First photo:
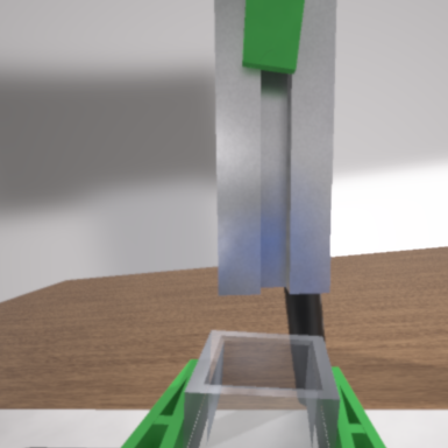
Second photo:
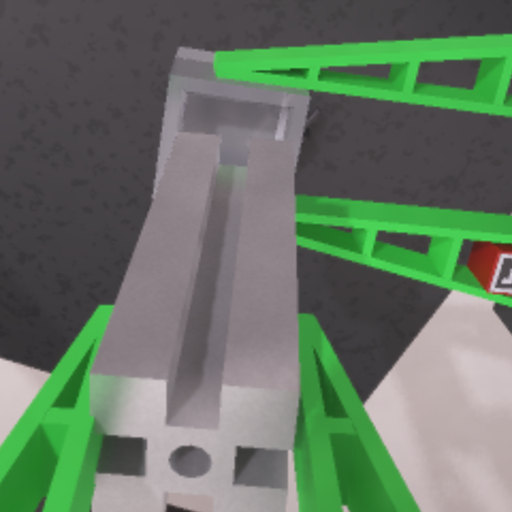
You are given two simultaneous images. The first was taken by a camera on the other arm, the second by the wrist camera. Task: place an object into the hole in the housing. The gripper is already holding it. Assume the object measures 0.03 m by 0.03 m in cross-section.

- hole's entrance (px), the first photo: [265, 359]
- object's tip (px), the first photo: [270, 282]
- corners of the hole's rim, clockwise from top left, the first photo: [224, 337], [309, 341], [318, 387], [209, 382]
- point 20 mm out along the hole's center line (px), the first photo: [269, 299]
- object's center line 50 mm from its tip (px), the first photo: [271, 113]
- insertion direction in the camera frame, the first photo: [-0.08, 0.98, 0.18]
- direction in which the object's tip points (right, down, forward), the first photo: [-0.01, 0.99, 0.12]
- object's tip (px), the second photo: [232, 187]
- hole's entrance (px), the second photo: [229, 151]
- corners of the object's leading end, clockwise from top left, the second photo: [178, 131], [293, 141], [283, 241], [174, 231]
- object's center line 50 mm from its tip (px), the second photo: [214, 304]
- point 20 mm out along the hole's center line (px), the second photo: [228, 178]
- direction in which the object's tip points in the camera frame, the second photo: [0.04, -0.36, 0.93]
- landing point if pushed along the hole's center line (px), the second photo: [232, 152]
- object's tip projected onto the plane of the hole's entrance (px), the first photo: [265, 360]
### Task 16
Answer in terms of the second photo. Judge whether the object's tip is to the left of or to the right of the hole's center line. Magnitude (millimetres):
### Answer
right, 1 mm
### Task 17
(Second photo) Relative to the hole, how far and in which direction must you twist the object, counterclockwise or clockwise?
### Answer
Twist it 6° clockwise.
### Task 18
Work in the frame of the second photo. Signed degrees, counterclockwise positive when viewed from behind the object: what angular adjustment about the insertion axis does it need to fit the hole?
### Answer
-6
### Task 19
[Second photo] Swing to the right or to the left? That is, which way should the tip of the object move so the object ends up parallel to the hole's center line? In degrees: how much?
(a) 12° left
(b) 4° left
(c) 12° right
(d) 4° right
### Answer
b
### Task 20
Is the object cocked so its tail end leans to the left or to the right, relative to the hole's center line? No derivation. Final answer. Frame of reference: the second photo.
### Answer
left
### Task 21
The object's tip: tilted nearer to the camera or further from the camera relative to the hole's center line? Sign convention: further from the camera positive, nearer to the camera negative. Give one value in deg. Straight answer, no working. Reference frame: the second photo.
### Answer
-3
